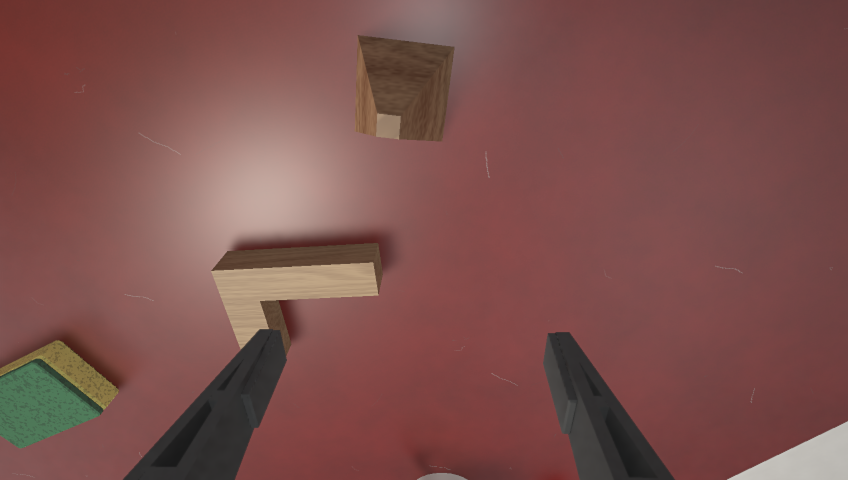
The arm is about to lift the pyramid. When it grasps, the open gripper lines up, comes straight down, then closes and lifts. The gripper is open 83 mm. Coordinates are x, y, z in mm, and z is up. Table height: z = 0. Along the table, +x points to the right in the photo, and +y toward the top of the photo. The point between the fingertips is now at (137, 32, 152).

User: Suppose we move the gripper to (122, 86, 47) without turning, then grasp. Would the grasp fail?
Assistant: No.
